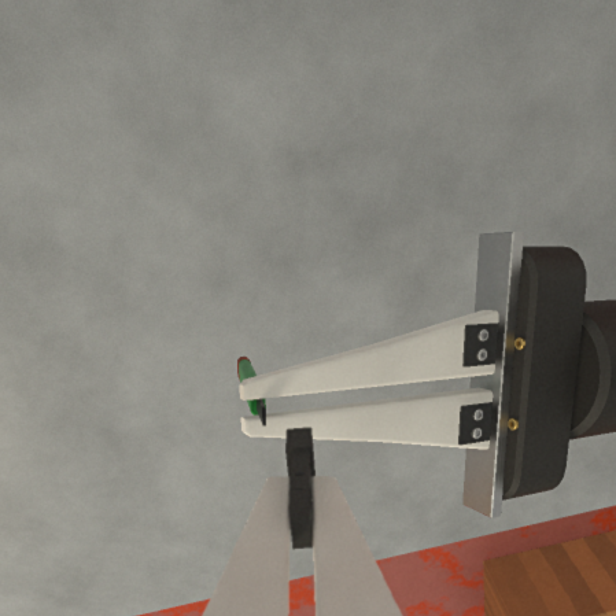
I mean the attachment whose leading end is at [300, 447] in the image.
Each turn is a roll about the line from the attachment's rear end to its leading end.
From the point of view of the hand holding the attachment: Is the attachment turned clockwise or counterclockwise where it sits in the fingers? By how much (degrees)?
5° counterclockwise
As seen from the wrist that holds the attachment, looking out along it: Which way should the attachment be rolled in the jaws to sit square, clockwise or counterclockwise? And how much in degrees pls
5° clockwise
